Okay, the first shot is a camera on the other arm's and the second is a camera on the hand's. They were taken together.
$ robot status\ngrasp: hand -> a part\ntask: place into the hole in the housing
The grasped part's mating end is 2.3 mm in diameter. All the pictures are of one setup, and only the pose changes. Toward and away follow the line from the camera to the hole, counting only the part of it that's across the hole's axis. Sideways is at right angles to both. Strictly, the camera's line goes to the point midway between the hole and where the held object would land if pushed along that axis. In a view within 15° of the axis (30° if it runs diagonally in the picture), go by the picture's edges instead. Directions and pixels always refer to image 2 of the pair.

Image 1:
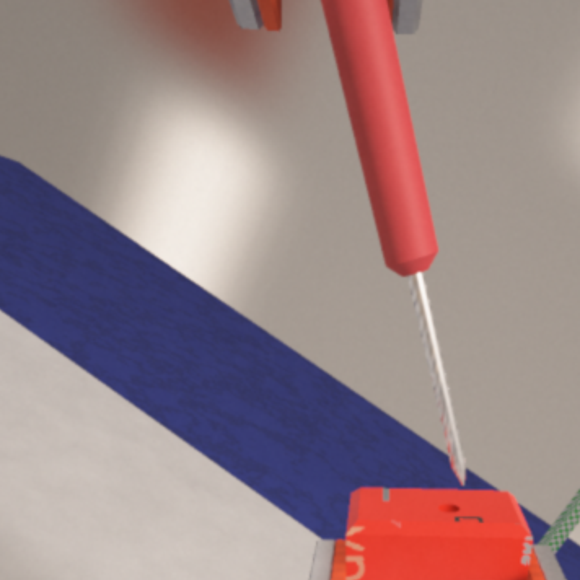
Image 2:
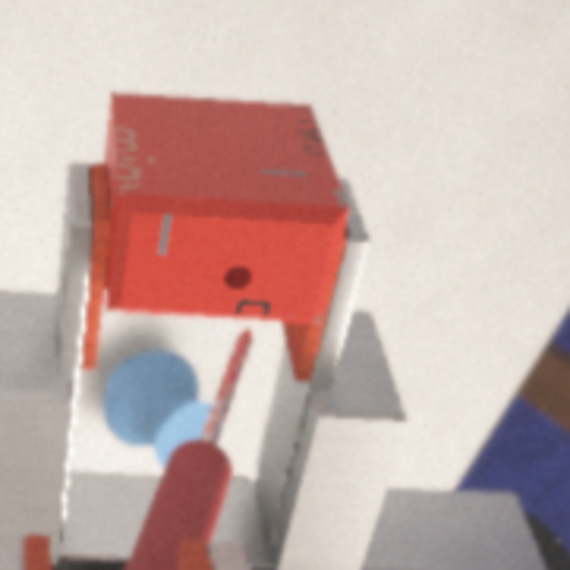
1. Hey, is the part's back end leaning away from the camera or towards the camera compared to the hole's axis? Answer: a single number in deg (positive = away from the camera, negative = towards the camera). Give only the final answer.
-8
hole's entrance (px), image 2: [238, 277]

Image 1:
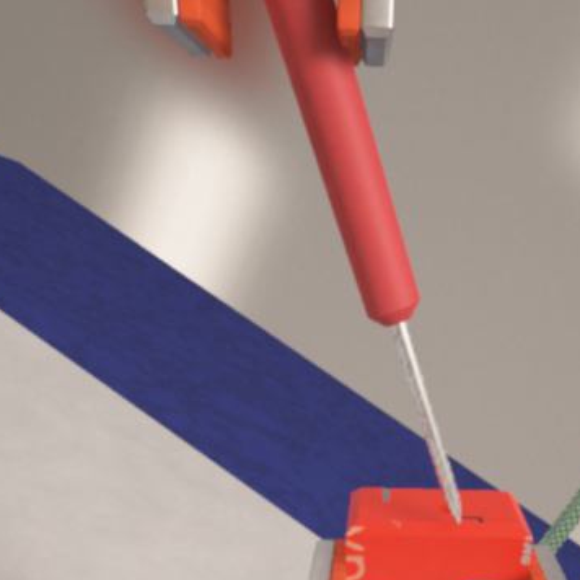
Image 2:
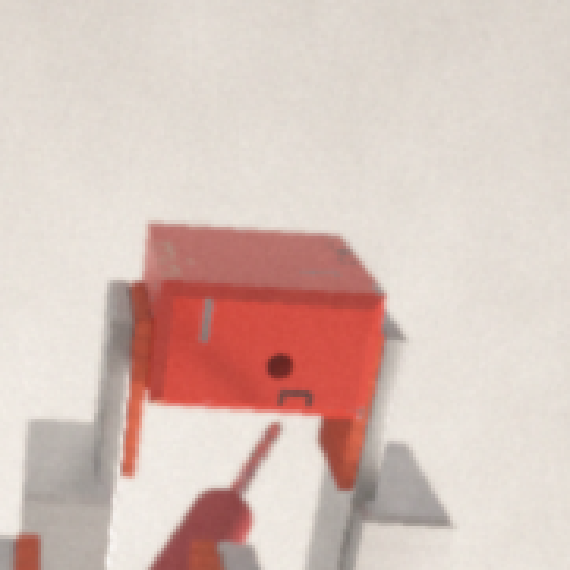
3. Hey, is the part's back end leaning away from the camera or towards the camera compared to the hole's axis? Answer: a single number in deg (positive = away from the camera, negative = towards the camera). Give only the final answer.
-10
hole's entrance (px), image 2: [279, 366]

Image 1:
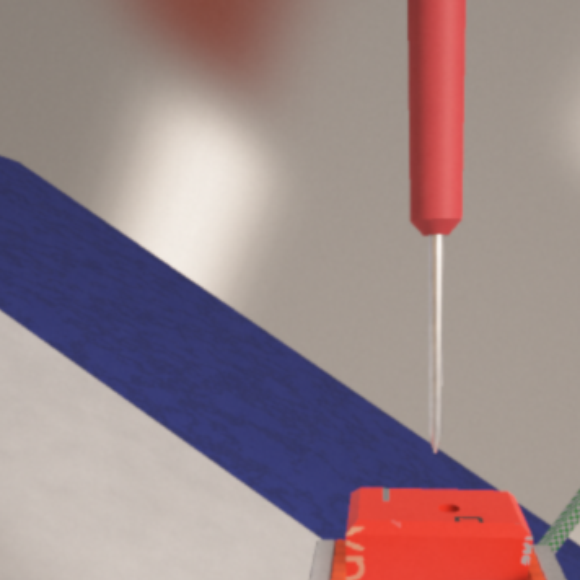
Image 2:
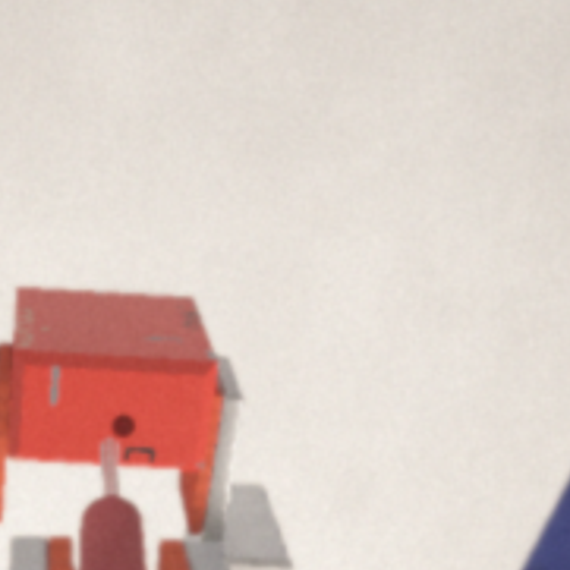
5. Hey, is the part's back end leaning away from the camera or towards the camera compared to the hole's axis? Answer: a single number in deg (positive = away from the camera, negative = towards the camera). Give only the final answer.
-5
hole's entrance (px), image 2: [123, 426]
